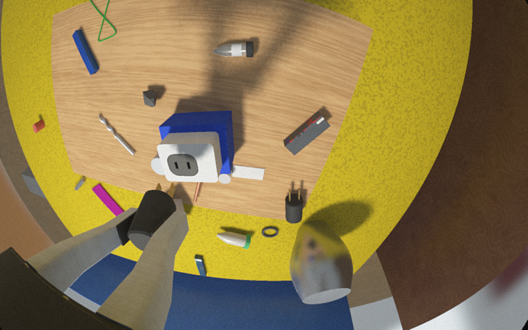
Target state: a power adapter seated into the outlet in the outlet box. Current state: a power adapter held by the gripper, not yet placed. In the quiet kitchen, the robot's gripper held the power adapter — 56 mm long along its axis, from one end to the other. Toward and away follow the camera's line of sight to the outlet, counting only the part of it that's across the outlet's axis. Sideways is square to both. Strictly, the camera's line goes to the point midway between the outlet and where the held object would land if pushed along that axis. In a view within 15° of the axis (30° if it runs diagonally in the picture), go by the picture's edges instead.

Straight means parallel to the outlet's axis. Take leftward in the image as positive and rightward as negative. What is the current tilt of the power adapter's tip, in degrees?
5°
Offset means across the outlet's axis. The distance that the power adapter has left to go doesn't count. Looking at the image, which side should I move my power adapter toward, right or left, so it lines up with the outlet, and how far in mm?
Right, 3.3 mm
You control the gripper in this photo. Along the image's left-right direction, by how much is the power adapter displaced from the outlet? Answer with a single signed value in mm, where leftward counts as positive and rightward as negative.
+3.3 mm
